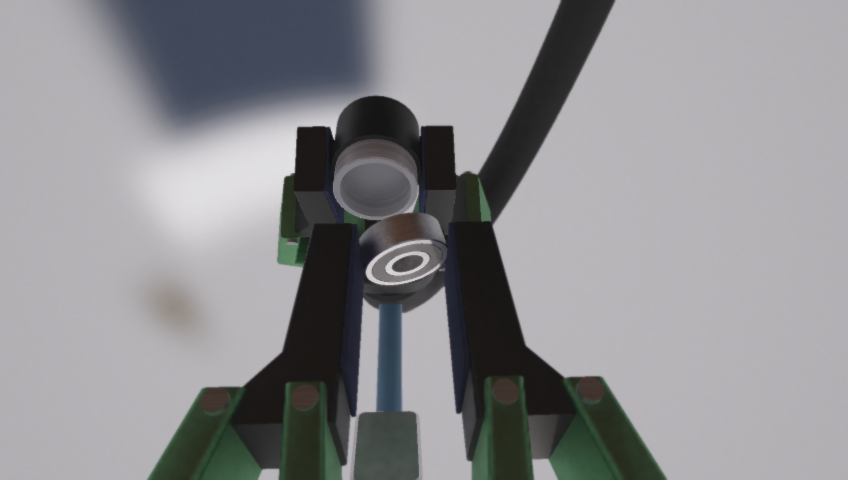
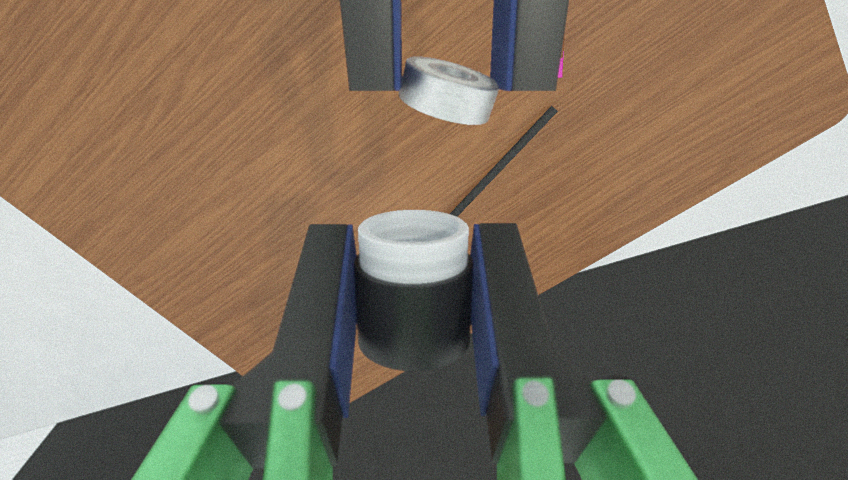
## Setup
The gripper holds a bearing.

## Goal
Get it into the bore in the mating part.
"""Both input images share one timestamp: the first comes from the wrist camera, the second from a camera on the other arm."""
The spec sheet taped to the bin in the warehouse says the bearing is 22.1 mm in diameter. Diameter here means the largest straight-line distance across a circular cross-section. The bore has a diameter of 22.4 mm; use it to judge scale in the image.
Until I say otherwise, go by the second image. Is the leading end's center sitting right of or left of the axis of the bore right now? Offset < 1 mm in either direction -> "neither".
Right
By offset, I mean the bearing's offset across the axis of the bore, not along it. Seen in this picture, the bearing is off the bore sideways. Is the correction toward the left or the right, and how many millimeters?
Toward the left, 7.2 mm
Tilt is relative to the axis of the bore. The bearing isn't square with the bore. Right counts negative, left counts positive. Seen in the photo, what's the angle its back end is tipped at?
-15°
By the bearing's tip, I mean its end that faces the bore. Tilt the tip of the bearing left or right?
Right
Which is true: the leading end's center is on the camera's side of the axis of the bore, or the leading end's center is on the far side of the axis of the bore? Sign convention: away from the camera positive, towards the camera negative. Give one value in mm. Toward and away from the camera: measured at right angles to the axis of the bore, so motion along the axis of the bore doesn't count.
8.2
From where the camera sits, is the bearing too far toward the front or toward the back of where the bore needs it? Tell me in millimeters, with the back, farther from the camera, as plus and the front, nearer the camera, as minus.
+8.2 mm
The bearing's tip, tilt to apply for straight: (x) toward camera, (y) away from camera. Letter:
x
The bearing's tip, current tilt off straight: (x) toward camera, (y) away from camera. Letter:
y
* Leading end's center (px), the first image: (399, 237)
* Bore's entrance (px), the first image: (375, 191)
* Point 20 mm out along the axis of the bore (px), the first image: (373, 238)
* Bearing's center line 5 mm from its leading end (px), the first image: (404, 253)
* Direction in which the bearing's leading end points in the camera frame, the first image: [-0.28, -0.83, 0.49]
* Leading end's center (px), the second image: (444, 105)
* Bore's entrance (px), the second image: (413, 225)
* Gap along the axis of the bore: 27.2 mm
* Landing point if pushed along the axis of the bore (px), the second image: (442, 215)
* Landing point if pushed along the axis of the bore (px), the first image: (399, 171)
